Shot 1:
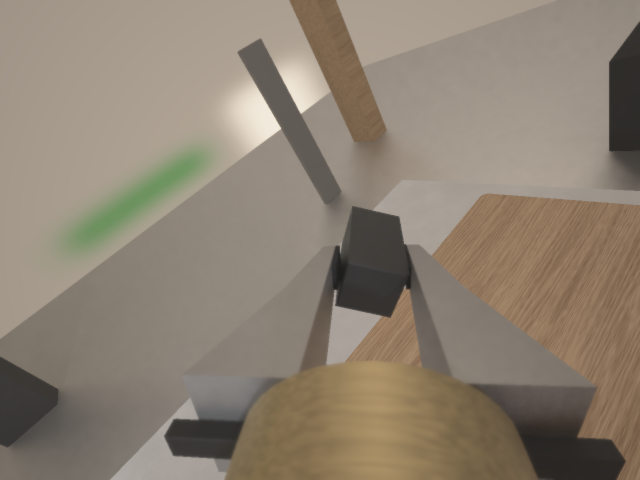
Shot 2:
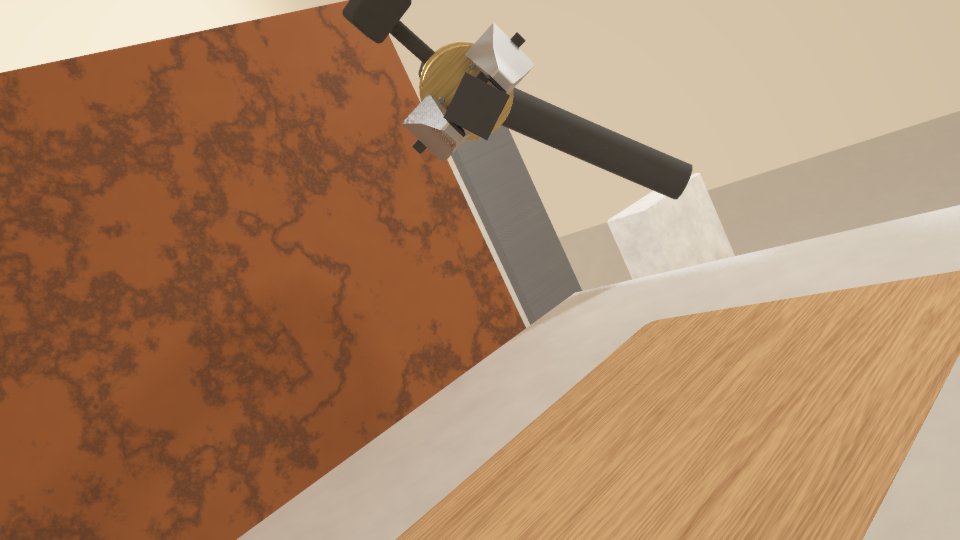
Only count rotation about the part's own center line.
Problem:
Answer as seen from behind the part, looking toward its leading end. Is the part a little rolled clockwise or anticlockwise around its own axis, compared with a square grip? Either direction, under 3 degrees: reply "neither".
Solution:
clockwise
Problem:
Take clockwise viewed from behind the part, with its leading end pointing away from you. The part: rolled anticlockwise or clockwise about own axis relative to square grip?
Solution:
clockwise
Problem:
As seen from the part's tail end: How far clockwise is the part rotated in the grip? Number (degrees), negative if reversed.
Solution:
16.6
